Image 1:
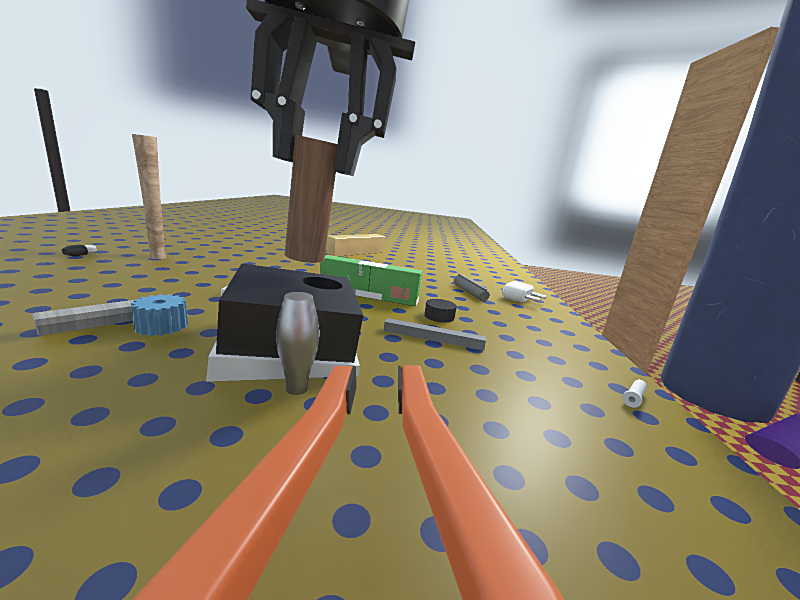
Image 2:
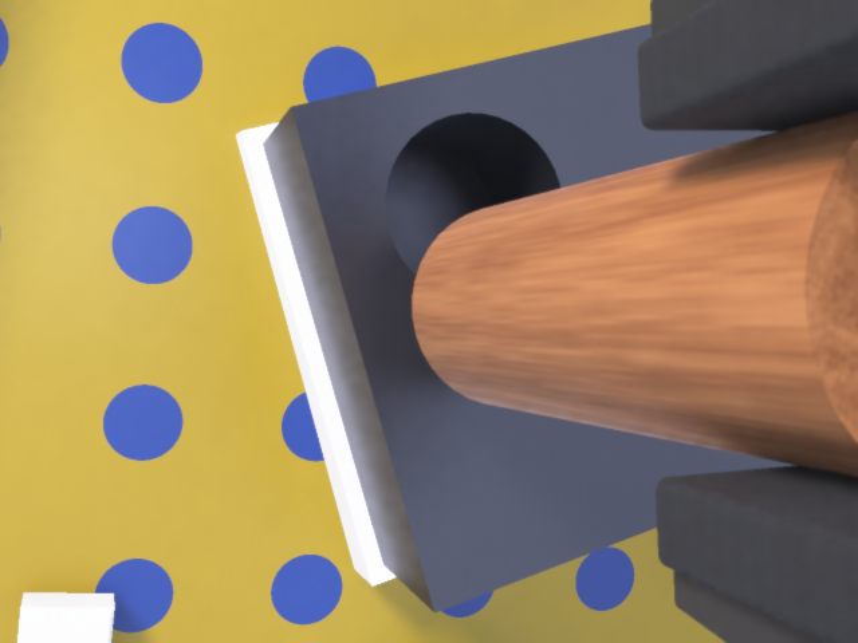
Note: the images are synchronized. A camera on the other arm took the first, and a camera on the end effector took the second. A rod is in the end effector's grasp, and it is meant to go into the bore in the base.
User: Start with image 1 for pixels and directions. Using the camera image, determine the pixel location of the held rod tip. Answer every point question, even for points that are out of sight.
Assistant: (304, 256)
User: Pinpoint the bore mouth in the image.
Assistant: (322, 282)
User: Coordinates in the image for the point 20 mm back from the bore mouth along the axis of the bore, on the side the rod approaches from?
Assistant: (326, 256)
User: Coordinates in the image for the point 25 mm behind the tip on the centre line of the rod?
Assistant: (308, 221)
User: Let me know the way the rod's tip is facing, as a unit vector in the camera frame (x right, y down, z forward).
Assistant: [-0.20, 0.91, 0.36]
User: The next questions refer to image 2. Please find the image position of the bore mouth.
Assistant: (476, 206)
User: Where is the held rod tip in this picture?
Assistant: (506, 306)
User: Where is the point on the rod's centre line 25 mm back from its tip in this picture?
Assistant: (594, 303)
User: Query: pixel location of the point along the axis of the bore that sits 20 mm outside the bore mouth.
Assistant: (524, 190)
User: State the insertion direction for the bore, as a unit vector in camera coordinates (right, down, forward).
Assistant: [-0.28, 0.00, 0.96]
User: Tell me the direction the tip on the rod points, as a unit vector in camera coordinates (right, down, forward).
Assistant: [-0.34, 0.00, 0.94]
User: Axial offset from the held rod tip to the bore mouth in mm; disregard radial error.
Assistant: 16 mm
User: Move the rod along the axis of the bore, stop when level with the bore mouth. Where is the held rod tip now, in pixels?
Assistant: (469, 307)
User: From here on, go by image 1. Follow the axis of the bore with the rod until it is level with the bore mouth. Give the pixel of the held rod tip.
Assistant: (301, 278)
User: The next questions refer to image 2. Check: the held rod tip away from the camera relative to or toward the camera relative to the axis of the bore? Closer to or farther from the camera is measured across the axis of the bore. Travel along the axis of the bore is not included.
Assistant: toward
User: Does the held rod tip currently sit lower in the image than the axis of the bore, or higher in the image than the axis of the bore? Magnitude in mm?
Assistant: 15 mm lower
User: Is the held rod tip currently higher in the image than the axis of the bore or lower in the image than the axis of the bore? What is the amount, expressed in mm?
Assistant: 15 mm lower
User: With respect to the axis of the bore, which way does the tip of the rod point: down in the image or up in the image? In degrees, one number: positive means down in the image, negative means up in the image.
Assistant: -1
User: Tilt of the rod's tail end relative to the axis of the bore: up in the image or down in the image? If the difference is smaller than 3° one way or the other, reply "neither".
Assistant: neither
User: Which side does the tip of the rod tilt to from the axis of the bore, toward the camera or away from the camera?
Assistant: toward
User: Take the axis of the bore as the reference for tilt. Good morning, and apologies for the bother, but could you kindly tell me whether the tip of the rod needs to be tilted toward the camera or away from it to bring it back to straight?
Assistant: Away
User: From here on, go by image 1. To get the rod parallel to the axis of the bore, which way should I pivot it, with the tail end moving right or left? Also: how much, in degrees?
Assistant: 1° right
